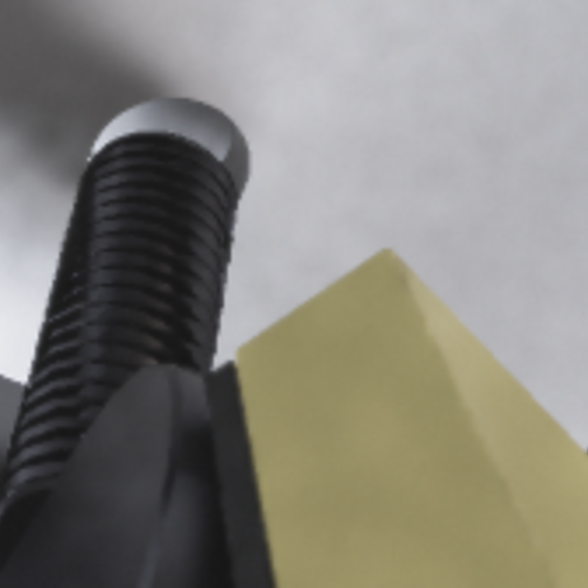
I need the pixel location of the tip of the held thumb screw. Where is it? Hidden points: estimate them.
(159, 192)
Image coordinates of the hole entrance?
(169, 169)
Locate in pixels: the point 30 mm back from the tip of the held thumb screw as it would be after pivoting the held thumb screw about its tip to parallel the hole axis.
(245, 515)
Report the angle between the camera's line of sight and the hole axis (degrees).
31°
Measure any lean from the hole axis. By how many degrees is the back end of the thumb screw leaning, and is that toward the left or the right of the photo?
16°, toward the left.
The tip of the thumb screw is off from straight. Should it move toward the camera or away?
away
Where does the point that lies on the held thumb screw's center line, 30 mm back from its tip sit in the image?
(83, 552)
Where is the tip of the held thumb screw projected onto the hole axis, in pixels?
(173, 183)
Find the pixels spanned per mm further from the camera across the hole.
13.7
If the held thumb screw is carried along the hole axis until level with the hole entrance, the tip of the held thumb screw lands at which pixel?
(155, 178)
